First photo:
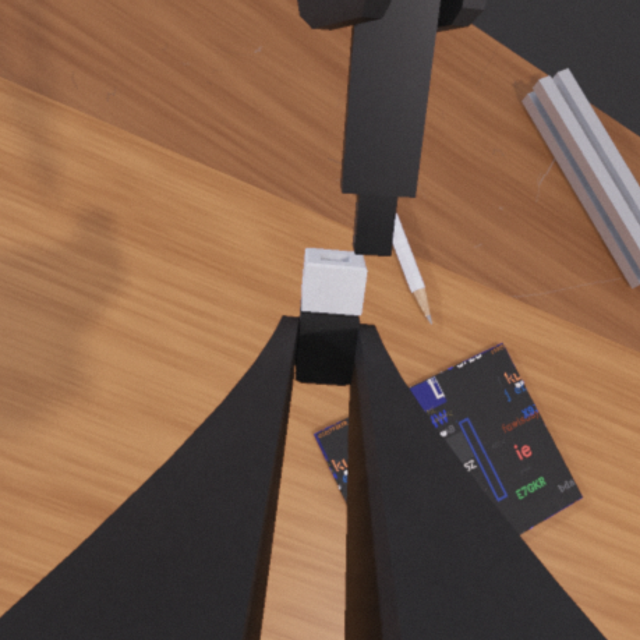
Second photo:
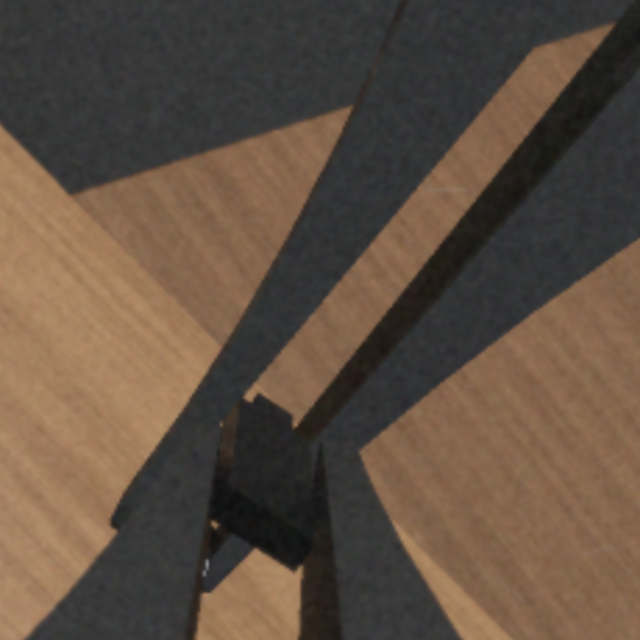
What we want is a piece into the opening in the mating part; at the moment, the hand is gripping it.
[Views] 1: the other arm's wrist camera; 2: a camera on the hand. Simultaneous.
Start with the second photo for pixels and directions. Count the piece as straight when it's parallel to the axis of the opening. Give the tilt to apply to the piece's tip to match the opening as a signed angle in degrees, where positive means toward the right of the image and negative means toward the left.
+2°
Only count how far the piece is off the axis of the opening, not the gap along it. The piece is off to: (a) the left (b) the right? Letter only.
b
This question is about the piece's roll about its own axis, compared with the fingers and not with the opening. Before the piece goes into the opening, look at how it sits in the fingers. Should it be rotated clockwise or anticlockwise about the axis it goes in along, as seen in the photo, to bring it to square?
It should be rotated anticlockwise.
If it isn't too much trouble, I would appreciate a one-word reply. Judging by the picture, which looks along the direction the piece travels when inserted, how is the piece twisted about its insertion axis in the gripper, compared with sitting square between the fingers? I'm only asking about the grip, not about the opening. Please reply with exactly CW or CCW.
CW
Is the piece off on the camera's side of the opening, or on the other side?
the camera's side
